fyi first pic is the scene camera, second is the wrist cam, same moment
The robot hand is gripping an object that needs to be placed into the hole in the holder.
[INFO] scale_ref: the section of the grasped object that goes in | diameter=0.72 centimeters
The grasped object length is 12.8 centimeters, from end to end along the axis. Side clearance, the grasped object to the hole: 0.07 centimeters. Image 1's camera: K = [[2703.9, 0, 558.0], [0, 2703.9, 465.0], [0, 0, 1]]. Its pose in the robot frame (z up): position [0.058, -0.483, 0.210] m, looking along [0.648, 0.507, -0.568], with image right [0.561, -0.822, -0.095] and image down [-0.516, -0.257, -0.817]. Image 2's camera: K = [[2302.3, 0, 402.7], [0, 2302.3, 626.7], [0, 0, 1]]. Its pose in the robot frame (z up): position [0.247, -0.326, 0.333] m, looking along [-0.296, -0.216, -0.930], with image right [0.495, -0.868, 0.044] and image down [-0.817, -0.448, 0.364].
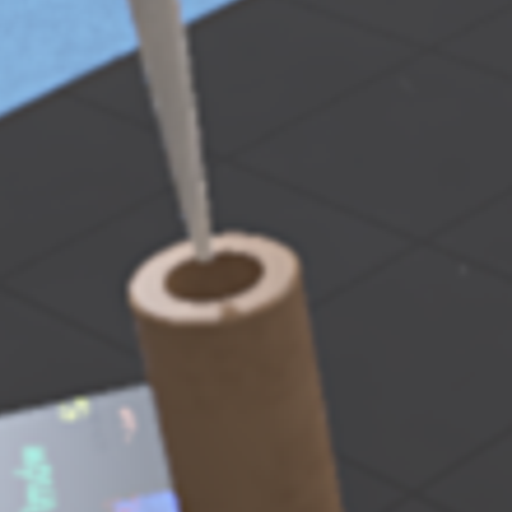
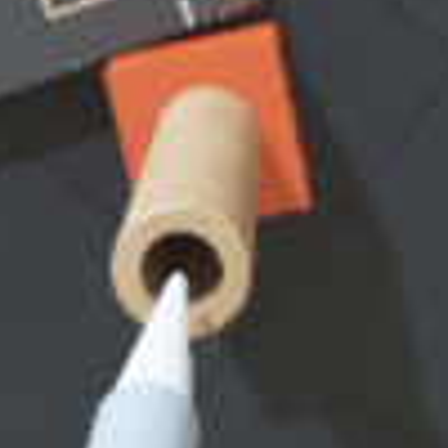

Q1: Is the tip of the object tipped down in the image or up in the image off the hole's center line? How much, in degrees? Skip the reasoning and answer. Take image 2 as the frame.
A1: up, 0.2 degrees

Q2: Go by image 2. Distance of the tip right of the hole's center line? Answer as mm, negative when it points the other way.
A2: -0.3

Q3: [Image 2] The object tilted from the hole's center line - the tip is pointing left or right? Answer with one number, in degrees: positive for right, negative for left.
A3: 0.0

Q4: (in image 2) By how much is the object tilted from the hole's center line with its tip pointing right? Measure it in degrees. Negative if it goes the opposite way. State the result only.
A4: 0.0

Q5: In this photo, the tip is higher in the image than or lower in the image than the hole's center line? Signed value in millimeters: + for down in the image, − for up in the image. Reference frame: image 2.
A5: 0.5
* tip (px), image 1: (204, 255)
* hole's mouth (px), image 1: (213, 276)
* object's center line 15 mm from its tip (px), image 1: (171, 92)
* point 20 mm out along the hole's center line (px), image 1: (171, 59)
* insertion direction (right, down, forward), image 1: [0.10, 0.82, 0.57]
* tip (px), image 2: (178, 282)
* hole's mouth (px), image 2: (181, 272)
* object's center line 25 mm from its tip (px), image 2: (165, 345)
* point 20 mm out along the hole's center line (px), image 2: (172, 319)
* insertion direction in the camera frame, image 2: [-0.04, -0.36, 0.93]
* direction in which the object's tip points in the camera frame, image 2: [-0.04, -0.37, 0.93]
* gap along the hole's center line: 2.4 mm
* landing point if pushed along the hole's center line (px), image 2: (179, 277)
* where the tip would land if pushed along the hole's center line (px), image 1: (209, 280)
